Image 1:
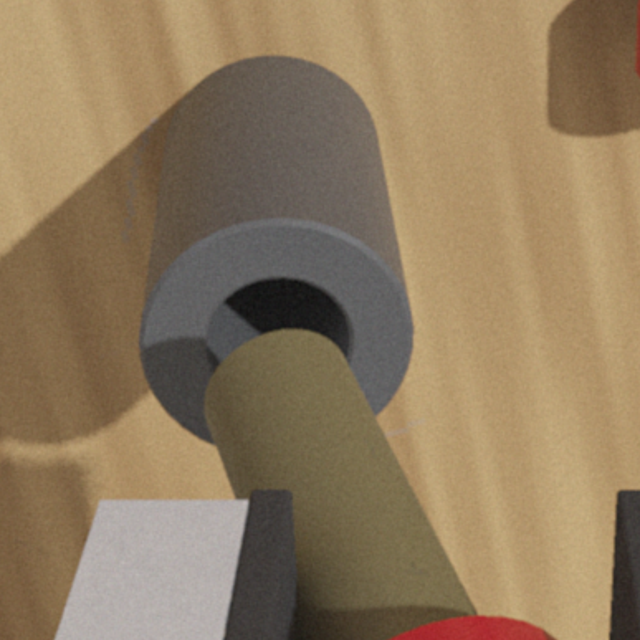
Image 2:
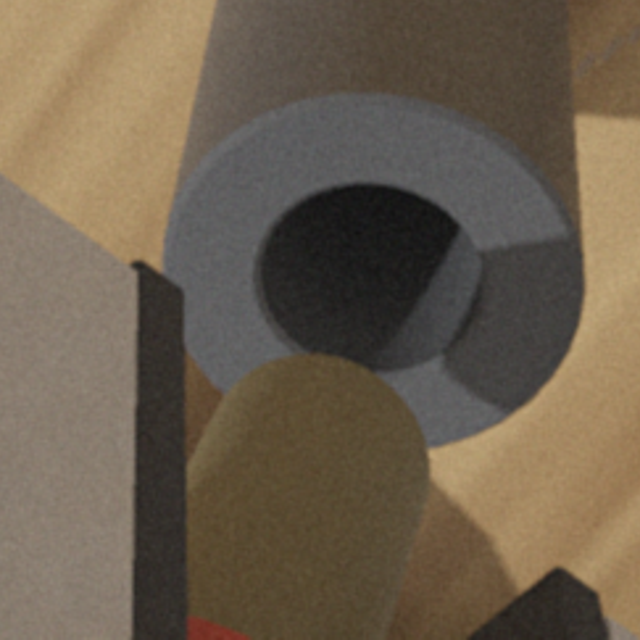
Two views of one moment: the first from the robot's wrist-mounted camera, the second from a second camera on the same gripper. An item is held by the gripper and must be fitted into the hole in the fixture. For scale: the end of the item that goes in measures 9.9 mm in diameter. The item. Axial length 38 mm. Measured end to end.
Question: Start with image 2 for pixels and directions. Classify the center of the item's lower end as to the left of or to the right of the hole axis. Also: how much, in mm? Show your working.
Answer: Tip at [318, 462], hole at [371, 283]
Gap along the axis ≈ 10.7 mm
Pushed straight in, it lands at [332, 317]
Its miss has a component of 35.2 px left
Scale that way ≈ 21.14 px/mm
Offset = 35.2 / 21.14 = 1.7 mm
=> Left, 1.7 mm
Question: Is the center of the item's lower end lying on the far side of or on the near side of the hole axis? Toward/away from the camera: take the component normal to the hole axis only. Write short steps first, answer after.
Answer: Image 2: tip at [318, 462], hole at [371, 283]
Image 1: tip at [277, 392], hole at [278, 344]
Let g be the gap along the axis, d the offset away from image 2's camera, and s the offset to the right in image 2
s ≈ -1.7 mm
In image 2 it looks 7.8 mm out along the axis: 0.56 g + 0.83 d + 0.01 s = 7.8
In image 1 it looks 3.1 mm out along the axis: 0.51 g - 0.66 d + 0.55 s = 3.1
Solving: g = 10.7 mm, d = 2.2 mm
=> Far side
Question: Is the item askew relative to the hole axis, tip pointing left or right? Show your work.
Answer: Tip at [318, 462]
10 mm back along its center line: [274, 568]
If it were straight, that would be at [302, 625]
The difference has a component of 32.5 px left
At about 25.26 px/mm, that's 32.5 / 25.26 = 1.3 mm
Its tail end leans asin(1.3 / 10) = 7° that way, so its tip points right
=> Right
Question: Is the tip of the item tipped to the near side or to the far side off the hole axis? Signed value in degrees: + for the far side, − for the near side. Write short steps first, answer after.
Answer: Tip at [318, 462]
10 mm back along its center line: [274, 568]
If it were straight, that would be at [302, 625]
The difference has a component of 46.3 px to the near side
At about 20.16 px/mm, that's 46.3 / 20.16 = 2.3 mm
Its tail end leans asin(2.3 / 10) = 13° that way, so its tip points to the far side
=> +13
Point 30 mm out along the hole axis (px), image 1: [285, 627]
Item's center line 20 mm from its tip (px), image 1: [373, 608]
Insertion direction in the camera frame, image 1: [-0.12, -0.35, 0.93]
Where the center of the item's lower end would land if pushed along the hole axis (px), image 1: [275, 311]
